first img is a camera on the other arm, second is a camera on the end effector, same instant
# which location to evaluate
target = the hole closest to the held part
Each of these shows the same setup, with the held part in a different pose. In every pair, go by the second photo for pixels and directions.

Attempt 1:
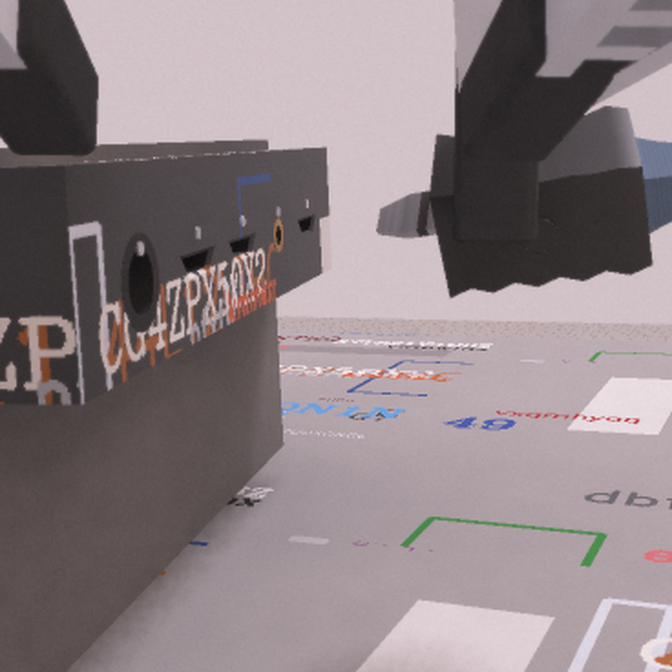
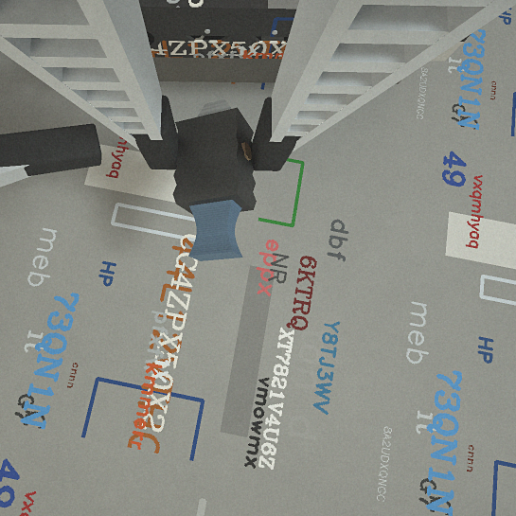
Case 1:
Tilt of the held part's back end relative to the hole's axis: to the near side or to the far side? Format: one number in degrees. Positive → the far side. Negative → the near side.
-7

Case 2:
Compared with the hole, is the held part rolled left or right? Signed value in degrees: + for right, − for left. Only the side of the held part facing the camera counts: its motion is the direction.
-24

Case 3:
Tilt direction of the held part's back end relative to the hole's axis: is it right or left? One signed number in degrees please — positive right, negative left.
0

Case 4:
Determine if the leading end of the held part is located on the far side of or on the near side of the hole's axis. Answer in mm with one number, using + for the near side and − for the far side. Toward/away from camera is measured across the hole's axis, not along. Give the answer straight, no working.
5.2

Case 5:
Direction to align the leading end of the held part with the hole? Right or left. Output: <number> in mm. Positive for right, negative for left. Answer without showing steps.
-3.1

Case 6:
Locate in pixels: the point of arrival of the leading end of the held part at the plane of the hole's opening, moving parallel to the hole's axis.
[215, 30]

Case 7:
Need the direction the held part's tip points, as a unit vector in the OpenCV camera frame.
[0.00, -0.95, 0.31]

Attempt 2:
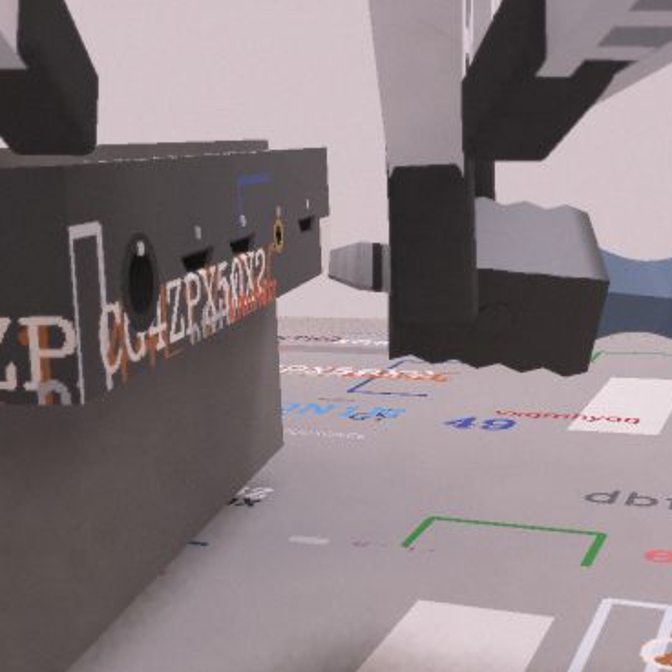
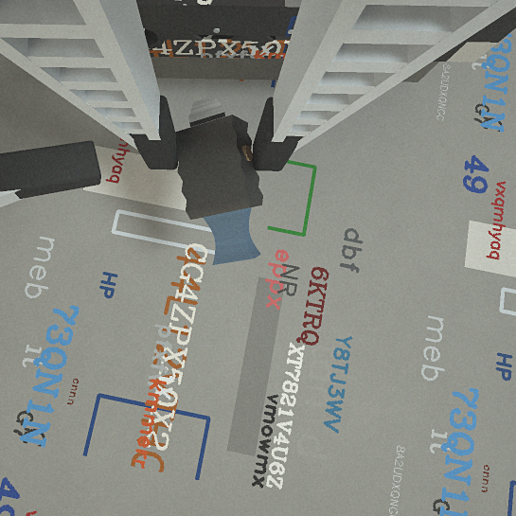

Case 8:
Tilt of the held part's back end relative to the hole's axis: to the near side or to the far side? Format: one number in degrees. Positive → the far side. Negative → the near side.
8

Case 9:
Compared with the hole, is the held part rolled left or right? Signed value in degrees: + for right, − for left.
-23

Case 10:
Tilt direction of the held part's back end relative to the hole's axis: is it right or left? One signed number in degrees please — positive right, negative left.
12

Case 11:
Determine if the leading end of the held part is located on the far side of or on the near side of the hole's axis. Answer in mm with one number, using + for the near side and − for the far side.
-0.6

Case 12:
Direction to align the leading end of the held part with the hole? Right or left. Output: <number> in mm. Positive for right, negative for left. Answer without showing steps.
3.9

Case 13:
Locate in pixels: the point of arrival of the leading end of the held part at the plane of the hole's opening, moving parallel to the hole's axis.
[205, 39]

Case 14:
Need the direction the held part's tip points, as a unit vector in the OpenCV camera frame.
[-0.20, -0.98, 0.01]
